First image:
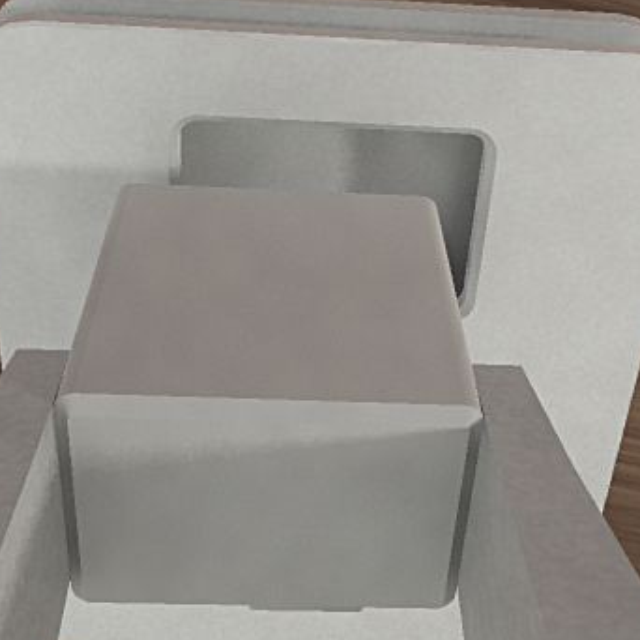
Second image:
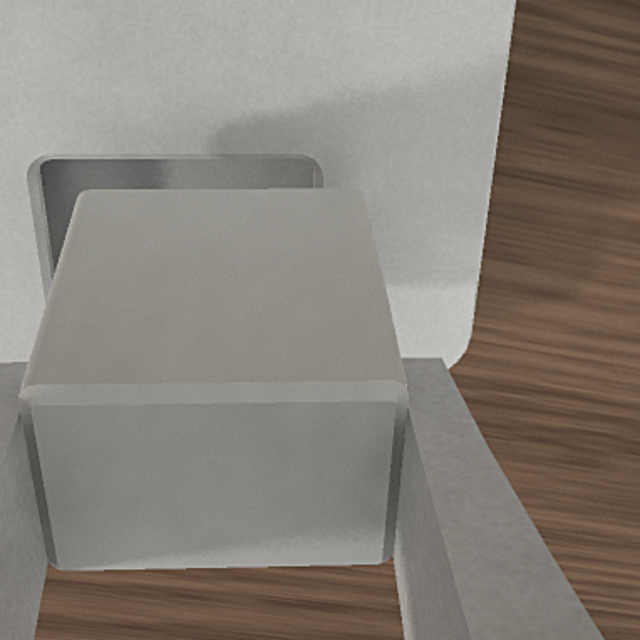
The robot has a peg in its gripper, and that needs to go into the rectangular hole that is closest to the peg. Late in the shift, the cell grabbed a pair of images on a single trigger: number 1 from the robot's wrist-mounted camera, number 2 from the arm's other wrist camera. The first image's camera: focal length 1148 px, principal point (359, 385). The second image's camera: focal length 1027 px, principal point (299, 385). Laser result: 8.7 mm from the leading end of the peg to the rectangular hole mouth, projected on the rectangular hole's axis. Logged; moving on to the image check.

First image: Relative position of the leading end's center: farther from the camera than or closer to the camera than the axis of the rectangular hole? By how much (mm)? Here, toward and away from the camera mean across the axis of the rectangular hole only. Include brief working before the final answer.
The first image: leading end at (276, 277), rectangular hole at (329, 226)
The second image: leading end at (225, 268), rectangular hole at (180, 247)
Let g be the gap along the axis, d the offset away from the first image's camera, and s the offset to the right in the first image
s ≈ -5.8 mm
In the first image it looks 5.1 mm out along the axis: 0.46 g + 0.89 d + 0.04 s = 5.1
In the second image it looks 1.8 mm out along the axis: 0.47 g - 0.87 d + 0.17 s = 1.8
Solving: g = 8.7 mm, d = 1.5 mm
Final answer: farther, 1.5 mm
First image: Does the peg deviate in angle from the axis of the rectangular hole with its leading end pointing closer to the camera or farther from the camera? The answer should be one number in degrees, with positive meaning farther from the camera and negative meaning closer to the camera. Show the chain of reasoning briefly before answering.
If it were straight, the peg would be seen about 30° from end-on
It's seen about 29° from end-on
Its back end leans 30 - 29 = 1° closer to the camera, so its leading end points farther from the camera
Final answer: 1
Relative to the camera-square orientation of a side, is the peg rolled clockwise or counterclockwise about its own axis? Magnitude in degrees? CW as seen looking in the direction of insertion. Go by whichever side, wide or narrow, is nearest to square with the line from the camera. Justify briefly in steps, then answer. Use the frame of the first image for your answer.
Across its leading end, its midline runs from (134, 271) to (415, 282)
Square to the camera, that would run from (134, 271) to (415, 283)
So it's rolled about 0°
Final answer: 0°
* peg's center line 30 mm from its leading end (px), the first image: (270, 453)
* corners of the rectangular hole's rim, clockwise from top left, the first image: (177, 123), (490, 138), (464, 317), (181, 306)
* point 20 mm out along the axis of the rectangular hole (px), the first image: (334, 322)
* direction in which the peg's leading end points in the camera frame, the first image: [-0.04, -0.57, 0.82]
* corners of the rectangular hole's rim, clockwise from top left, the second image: (33, 162), (315, 161), (311, 323), (56, 325)
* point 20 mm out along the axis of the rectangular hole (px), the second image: (170, 334)
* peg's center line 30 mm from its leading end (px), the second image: (220, 430)
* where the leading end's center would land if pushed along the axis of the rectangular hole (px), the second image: (226, 234)
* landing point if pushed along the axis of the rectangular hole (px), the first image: (277, 238)
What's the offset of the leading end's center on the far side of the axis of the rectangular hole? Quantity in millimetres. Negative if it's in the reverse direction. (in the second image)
-2.4
